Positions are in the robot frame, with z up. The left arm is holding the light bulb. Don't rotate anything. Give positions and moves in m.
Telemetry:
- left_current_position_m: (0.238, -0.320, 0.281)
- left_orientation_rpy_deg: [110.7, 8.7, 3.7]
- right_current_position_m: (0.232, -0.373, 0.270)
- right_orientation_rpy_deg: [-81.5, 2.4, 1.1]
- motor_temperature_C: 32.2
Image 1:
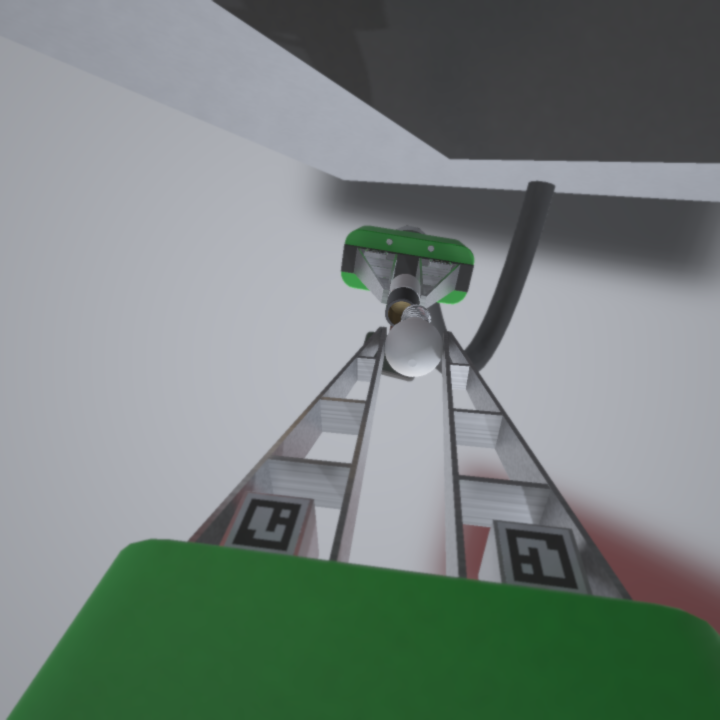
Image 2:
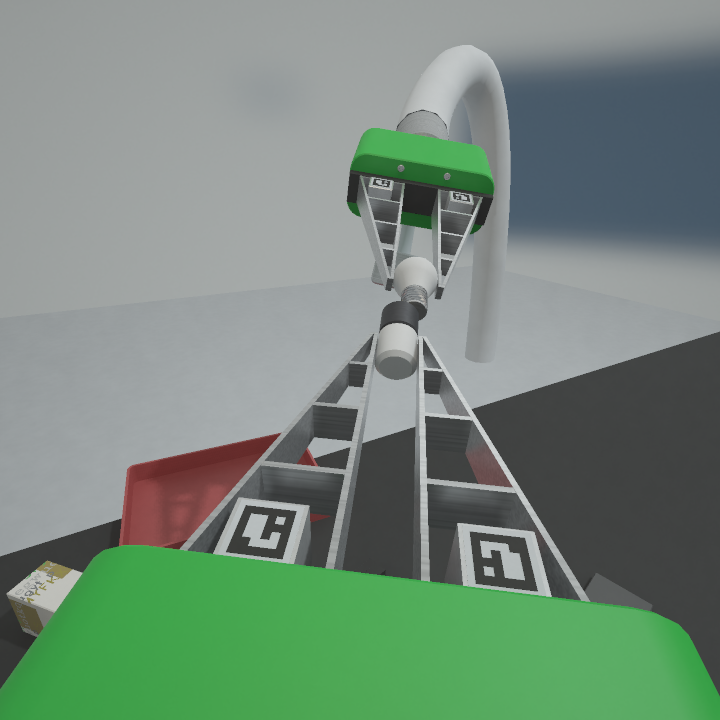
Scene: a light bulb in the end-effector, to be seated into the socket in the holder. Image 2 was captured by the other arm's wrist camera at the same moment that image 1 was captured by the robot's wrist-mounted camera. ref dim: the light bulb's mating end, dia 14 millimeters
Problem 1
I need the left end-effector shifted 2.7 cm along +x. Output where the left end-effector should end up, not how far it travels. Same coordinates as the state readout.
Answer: (0.265, -0.320, 0.281)
